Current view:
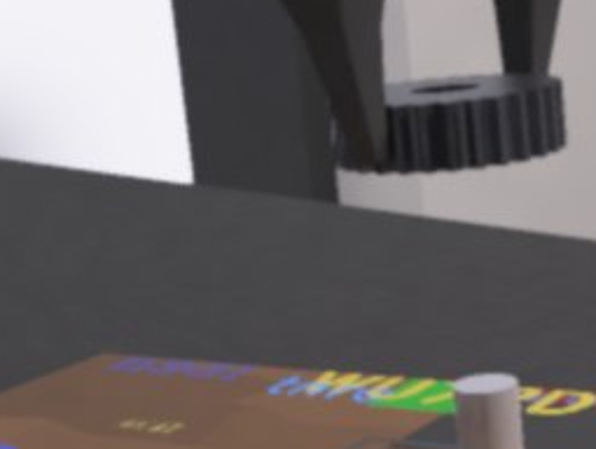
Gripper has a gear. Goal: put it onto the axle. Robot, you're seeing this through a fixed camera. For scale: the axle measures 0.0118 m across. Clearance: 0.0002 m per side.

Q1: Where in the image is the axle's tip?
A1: (485, 383)

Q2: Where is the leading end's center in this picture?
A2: (450, 153)

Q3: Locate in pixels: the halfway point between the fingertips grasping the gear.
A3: (452, 143)

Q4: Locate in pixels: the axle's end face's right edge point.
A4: (517, 380)

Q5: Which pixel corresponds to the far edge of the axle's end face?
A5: (484, 374)

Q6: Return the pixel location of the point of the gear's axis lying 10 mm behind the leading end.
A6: (445, 96)

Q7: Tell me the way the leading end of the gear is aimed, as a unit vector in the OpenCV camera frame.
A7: [0.08, 0.97, 0.23]

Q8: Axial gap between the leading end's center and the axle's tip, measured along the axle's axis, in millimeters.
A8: 42.1 mm
